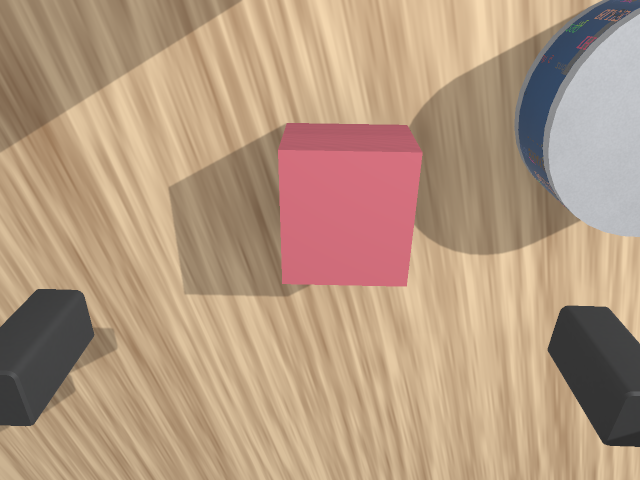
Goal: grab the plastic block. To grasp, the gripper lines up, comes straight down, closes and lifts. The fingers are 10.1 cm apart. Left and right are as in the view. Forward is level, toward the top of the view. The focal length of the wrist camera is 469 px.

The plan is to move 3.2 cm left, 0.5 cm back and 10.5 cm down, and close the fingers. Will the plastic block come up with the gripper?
No.

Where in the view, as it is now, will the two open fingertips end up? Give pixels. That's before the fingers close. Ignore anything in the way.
[130, 170] and [369, 177]

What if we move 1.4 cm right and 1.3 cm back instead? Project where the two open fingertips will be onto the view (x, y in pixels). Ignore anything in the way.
[163, 358] and [601, 373]

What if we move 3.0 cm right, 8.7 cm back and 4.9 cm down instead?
[272, 416] and [527, 425]
